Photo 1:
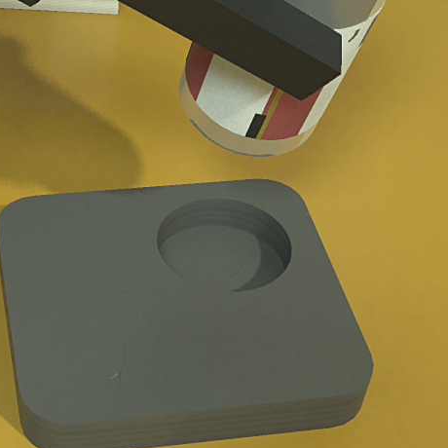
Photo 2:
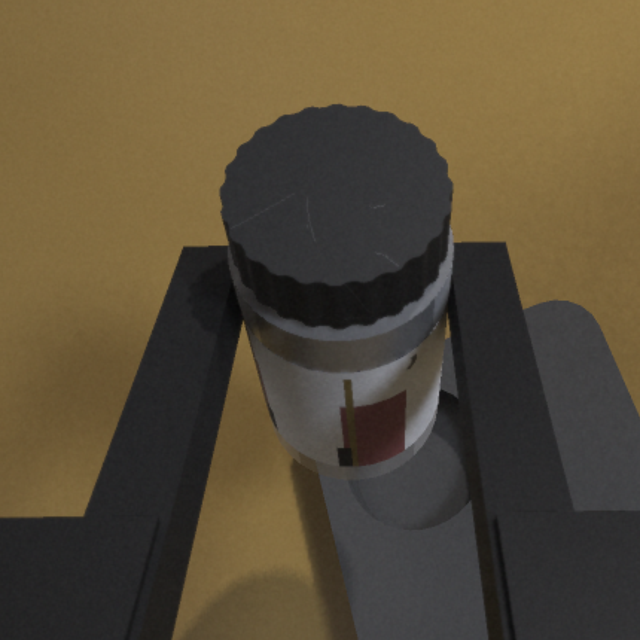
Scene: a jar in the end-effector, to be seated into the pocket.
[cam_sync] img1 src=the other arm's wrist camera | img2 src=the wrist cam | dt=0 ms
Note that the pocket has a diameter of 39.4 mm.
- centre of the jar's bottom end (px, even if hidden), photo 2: (353, 403)
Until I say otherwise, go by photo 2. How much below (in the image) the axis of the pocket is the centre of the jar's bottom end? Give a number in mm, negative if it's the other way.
0.0
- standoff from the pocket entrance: 49.9 mm
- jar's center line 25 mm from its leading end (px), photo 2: (349, 348)
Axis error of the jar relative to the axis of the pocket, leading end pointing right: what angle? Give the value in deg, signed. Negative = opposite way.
-16
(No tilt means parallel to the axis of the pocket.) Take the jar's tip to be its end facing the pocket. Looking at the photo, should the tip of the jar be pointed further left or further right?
It should be pointed further right.
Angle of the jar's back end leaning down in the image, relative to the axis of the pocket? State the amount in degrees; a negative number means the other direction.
-8
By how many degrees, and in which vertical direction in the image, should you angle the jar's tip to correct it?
8° up
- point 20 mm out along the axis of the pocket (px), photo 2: (393, 436)
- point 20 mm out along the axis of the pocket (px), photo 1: (232, 190)
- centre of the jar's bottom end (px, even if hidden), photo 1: (247, 101)
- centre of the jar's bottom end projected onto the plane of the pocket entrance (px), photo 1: (224, 241)
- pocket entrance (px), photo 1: (224, 243)
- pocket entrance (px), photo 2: (413, 455)
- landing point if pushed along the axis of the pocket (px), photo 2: (411, 455)
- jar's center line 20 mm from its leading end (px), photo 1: (269, 51)
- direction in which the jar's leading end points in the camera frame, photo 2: [0.02, 0.55, 0.83]
